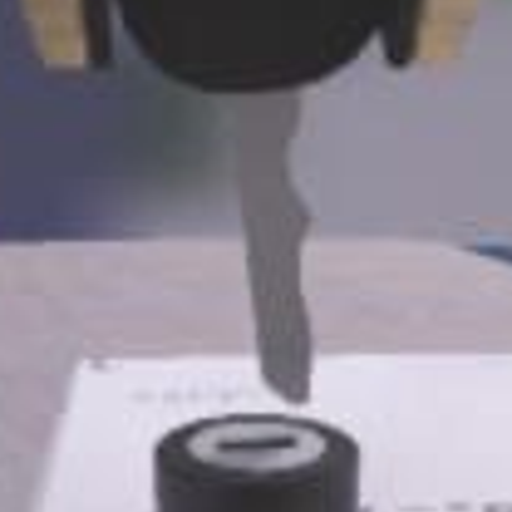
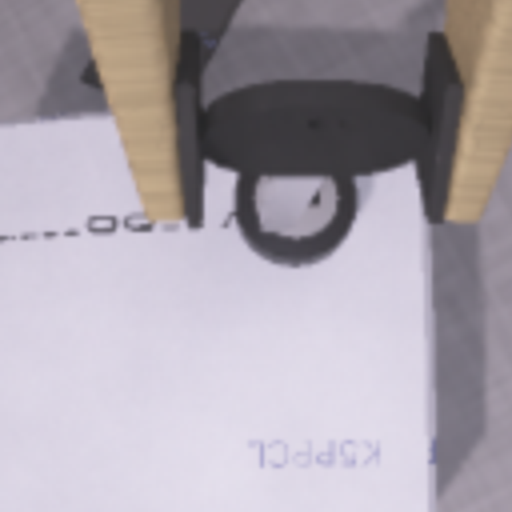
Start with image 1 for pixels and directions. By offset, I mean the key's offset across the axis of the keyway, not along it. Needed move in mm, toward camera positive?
6 mm
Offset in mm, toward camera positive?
-6 mm
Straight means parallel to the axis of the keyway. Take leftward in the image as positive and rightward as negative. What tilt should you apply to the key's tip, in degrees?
6°
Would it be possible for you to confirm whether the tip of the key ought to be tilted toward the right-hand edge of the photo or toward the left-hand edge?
It ought to be tilted toward the left-hand edge.
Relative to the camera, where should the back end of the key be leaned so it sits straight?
Away from the camera
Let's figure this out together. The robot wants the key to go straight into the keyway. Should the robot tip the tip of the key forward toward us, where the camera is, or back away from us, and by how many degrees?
Forward toward us, 2 degrees.
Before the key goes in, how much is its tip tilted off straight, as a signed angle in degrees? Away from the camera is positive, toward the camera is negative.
+2°
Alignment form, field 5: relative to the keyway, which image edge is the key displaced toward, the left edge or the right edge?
Right edge
